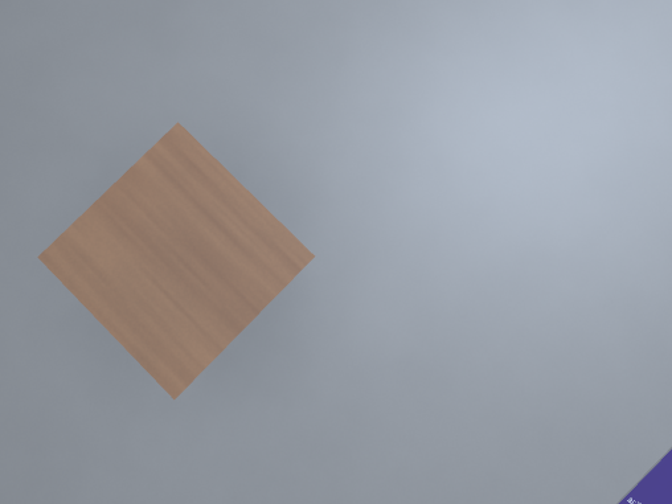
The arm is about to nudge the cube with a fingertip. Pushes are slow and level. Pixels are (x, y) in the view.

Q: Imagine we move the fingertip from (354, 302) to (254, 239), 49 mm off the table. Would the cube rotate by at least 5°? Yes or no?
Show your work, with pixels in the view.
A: In the view, it goes mostly left.
The center of mass is at (187, 262). Projected to the push's height, it's at (179, 258).
The push's line passes above the center of mass.
Pushing left, above the center of mass, turns it counterclockwise.
Answer: Yes
